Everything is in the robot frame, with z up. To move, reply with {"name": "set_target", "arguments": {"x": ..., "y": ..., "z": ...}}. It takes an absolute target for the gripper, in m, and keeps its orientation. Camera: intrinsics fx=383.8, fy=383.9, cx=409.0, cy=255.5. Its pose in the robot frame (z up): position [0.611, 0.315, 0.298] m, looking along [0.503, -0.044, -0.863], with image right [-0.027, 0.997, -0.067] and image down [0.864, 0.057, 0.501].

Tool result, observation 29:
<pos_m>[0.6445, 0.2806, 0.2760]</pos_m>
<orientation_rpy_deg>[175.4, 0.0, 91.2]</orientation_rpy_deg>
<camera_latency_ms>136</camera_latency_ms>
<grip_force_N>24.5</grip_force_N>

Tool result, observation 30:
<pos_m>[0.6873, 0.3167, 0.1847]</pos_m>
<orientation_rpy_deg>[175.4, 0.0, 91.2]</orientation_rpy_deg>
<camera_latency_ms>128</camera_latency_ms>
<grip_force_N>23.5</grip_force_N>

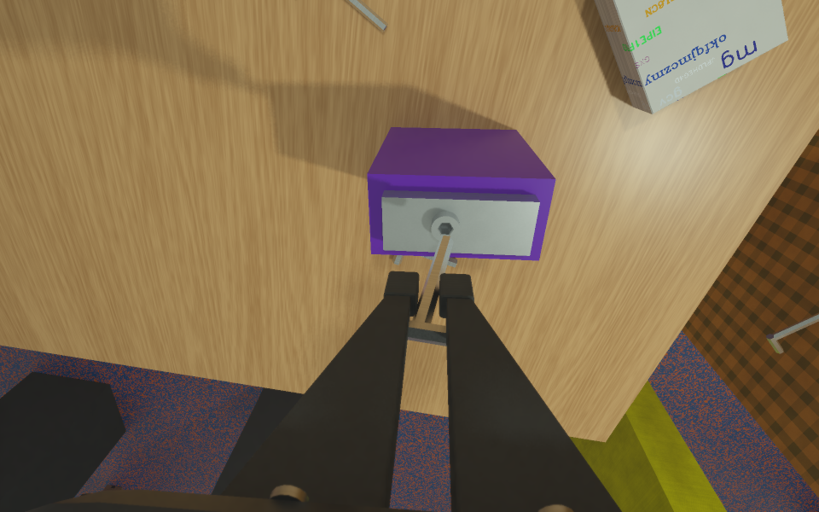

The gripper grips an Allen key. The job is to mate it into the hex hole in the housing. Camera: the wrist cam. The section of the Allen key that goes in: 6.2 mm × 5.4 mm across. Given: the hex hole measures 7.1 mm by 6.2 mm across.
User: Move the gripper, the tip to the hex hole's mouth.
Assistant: {"name": "set_target", "arguments": {"x": 0.6920, "y": 0.3168, "z": 0.1637}}
